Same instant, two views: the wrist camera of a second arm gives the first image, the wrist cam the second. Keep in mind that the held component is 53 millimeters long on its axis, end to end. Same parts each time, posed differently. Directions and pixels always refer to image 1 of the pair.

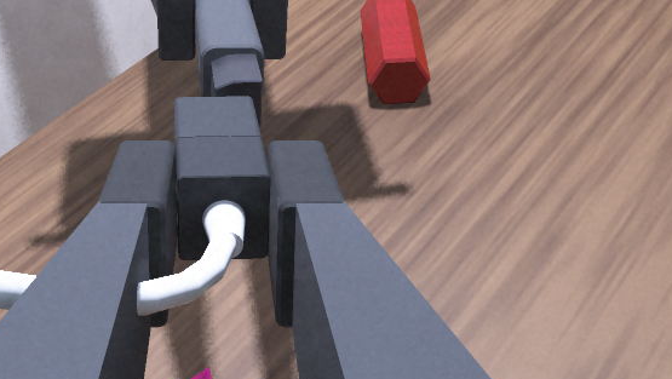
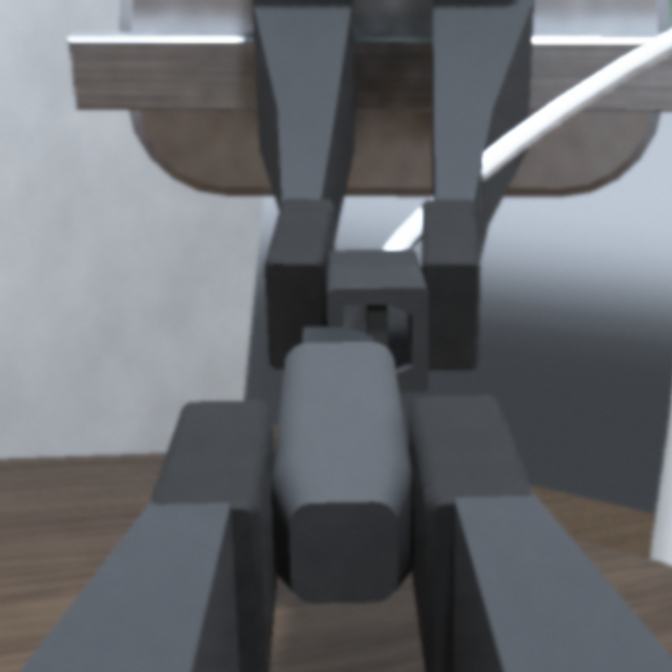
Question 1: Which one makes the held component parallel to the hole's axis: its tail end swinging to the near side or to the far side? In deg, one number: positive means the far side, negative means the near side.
0
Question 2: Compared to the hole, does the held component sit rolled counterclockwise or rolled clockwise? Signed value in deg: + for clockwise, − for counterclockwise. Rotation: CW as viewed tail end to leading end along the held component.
0

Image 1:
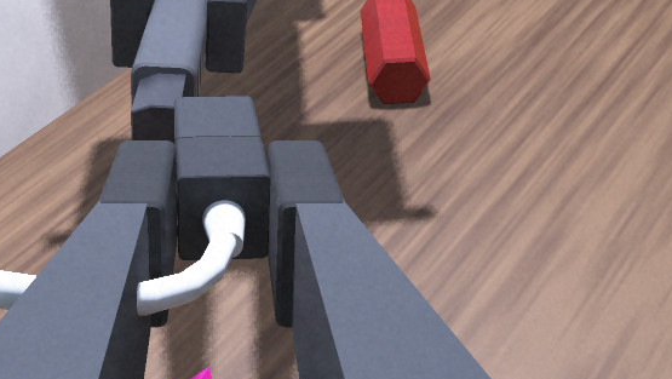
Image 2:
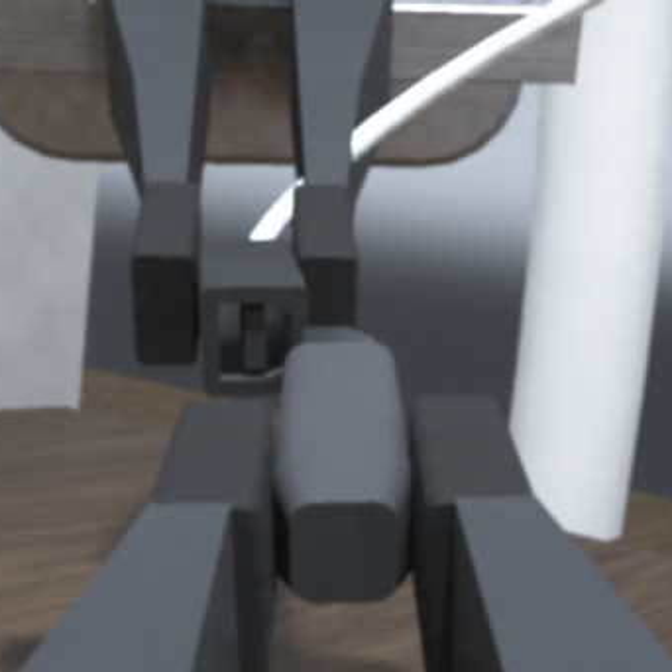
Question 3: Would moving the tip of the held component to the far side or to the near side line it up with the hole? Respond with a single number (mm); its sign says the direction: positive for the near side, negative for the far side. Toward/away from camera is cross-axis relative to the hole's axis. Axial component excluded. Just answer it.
+0.9
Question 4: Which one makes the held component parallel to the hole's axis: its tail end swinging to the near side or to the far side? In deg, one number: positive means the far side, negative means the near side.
+2
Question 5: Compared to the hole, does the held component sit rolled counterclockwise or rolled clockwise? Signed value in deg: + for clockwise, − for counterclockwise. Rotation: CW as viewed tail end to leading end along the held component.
-2

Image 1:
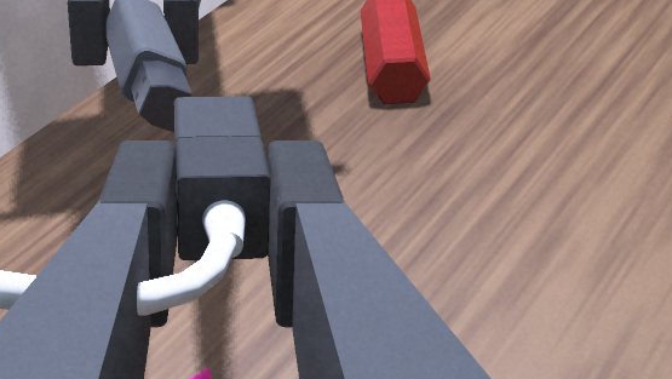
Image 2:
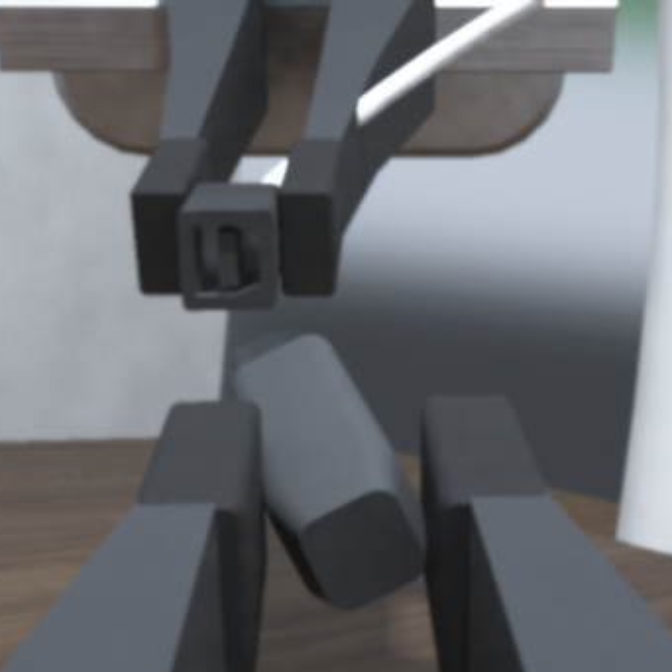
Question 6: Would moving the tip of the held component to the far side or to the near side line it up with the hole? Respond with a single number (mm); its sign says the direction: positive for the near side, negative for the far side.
+6.1
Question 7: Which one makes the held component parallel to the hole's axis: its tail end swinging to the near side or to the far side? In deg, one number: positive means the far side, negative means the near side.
+1
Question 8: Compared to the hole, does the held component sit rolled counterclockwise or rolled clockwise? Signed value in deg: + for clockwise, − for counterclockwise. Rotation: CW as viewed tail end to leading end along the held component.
-24
